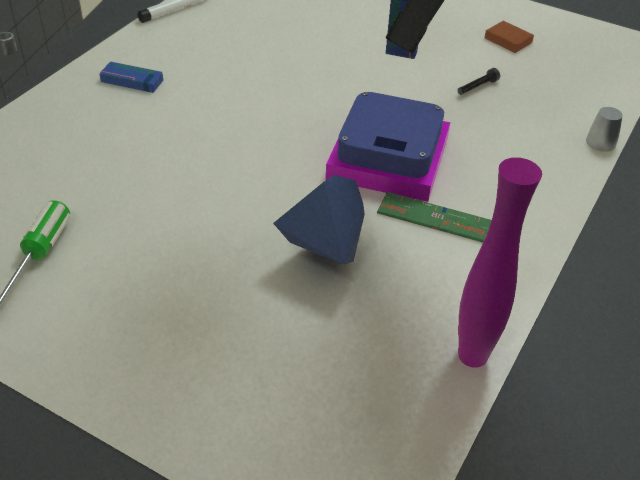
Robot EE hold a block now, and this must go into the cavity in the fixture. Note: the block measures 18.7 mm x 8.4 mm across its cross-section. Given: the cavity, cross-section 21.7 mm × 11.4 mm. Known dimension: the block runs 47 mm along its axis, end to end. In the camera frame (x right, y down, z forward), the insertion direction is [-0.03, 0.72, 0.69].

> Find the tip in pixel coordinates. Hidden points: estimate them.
[401, 53]

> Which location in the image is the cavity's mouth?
[390, 143]

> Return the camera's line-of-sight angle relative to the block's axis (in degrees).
59°

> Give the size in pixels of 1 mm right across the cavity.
1.5

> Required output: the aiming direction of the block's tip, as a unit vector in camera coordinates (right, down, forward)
[-0.03, 0.72, 0.69]

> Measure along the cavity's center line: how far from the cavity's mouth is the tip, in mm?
72.0 mm

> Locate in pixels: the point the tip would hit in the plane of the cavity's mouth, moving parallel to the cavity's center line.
[390, 145]

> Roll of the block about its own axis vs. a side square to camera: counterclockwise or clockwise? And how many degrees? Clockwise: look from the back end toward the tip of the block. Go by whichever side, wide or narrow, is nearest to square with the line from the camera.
clockwise, 9°

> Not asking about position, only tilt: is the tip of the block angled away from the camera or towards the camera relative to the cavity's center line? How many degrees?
0°
